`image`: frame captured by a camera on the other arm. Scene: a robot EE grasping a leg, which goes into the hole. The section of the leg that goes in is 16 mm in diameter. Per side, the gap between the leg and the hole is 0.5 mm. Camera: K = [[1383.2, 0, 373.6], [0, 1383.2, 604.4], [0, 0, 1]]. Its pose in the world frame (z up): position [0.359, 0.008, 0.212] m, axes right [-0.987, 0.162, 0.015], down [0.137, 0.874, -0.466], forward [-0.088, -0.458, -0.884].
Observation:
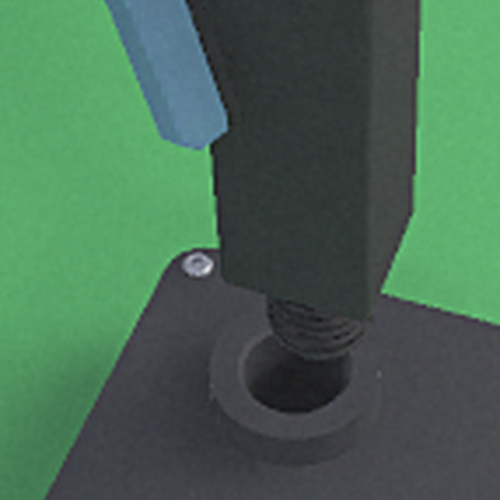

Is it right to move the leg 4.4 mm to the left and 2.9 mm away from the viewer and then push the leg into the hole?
No. Tilt the leg's back end 3 degrees away from the viewer, pivoting on its tip. Then make that move, and push it straight in.
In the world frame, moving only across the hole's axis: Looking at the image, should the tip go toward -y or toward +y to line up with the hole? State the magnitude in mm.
-y, 3.4 mm
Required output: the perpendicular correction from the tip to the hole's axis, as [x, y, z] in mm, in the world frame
[4.1, -3.4, 0.0]
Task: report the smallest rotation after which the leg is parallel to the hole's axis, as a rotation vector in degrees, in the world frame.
[3, 0, 0]
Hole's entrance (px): [294, 367]
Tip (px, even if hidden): [320, 319]
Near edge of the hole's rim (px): [296, 410]
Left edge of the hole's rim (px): [242, 369]
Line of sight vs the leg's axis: 37 degrees
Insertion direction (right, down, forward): [-0.01, 0.47, 0.88]
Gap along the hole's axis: 15.5 mm
